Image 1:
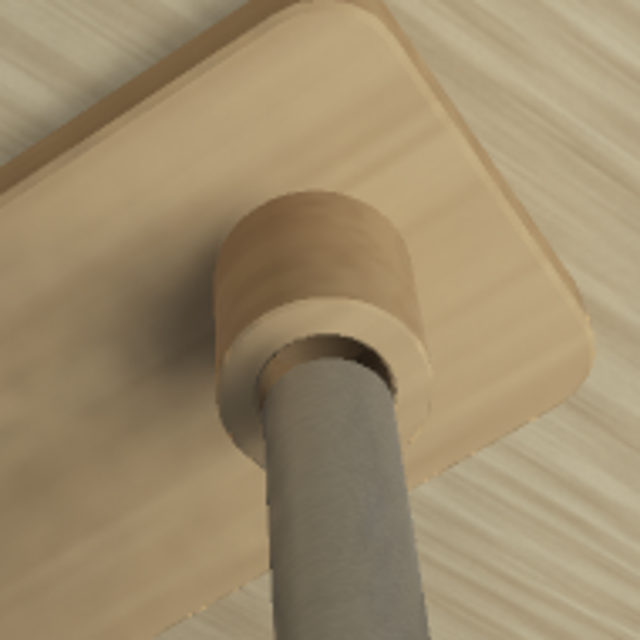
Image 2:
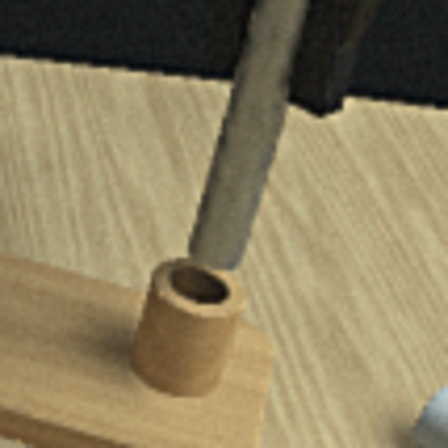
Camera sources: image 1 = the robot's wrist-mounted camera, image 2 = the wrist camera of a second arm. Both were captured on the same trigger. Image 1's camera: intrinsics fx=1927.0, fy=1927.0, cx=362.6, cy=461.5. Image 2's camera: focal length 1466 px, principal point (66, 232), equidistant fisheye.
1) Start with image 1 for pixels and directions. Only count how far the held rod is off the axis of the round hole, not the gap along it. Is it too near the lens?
Yes
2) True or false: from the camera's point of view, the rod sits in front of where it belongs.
True
